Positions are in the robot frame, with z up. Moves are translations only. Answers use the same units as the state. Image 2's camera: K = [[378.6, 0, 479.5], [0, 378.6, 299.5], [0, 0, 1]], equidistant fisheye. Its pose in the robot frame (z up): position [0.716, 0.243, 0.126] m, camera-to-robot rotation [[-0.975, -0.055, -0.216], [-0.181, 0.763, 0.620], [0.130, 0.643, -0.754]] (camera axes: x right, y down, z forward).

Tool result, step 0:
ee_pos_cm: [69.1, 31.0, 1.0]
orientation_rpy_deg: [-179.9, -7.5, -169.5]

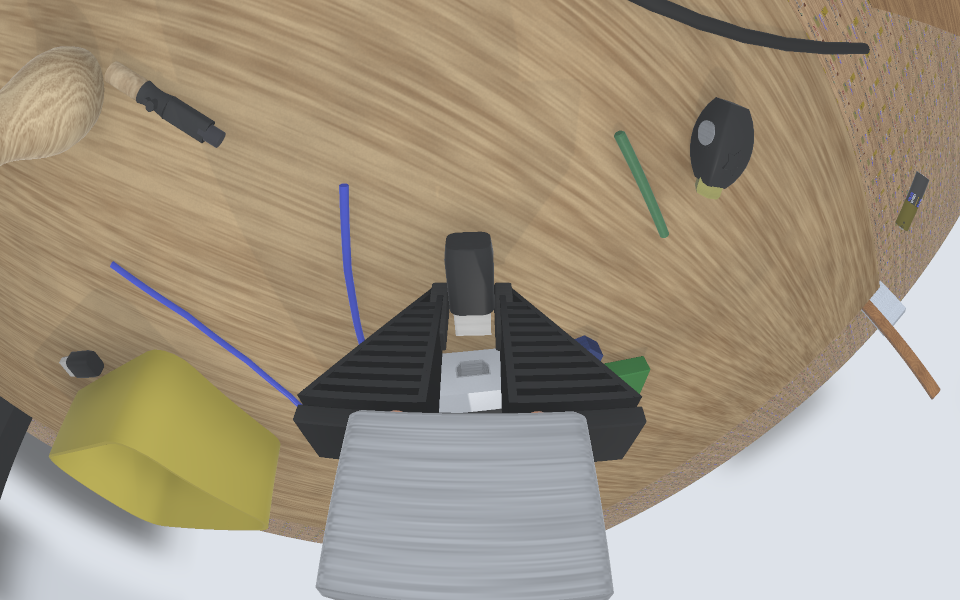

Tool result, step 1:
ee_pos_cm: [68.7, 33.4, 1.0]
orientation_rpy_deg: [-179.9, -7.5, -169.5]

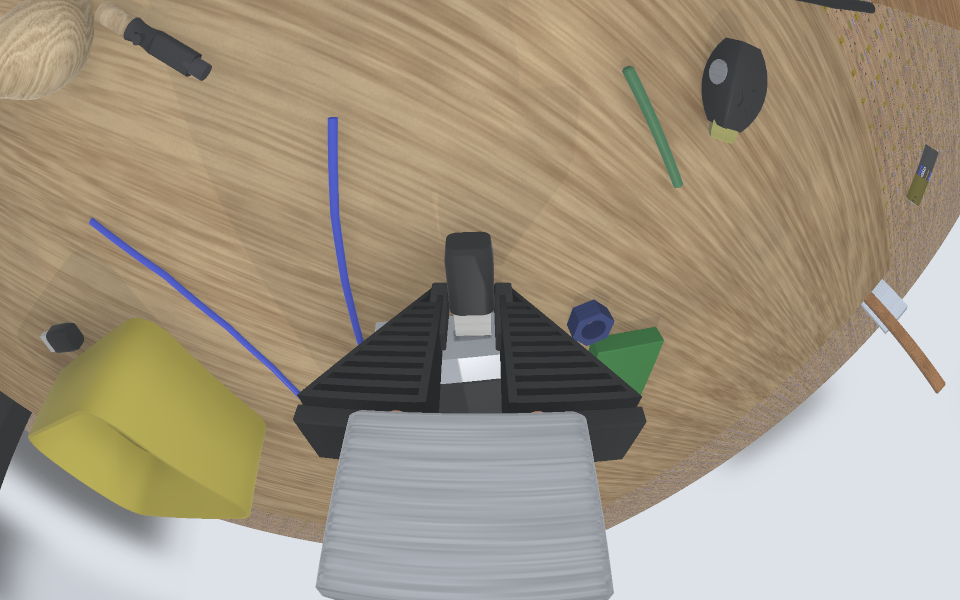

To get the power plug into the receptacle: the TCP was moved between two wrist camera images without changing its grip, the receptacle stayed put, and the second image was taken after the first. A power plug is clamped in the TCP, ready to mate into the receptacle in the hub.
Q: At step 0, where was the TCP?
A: [69.1, 31.0, 1.0]

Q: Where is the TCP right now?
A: [68.7, 33.4, 1.0]

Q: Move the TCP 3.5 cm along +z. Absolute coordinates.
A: [68.7, 33.4, 4.5]

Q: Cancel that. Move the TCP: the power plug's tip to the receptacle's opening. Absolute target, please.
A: [68.7, 33.9, 0.7]
